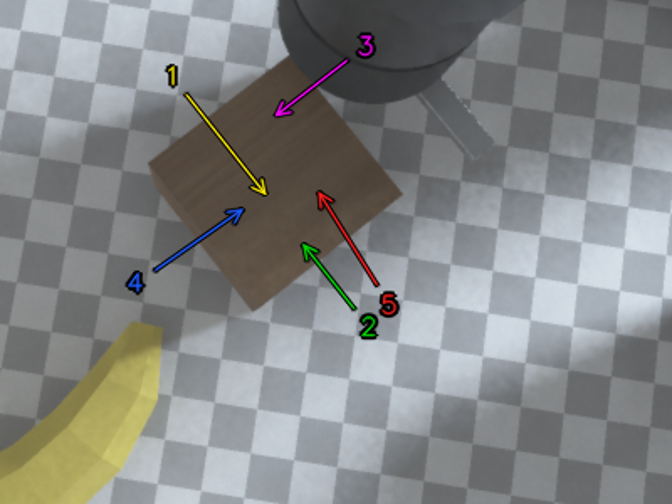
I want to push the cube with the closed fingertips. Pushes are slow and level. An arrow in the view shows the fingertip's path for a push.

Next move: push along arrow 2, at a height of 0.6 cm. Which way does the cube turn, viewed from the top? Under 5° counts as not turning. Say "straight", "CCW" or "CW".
straight
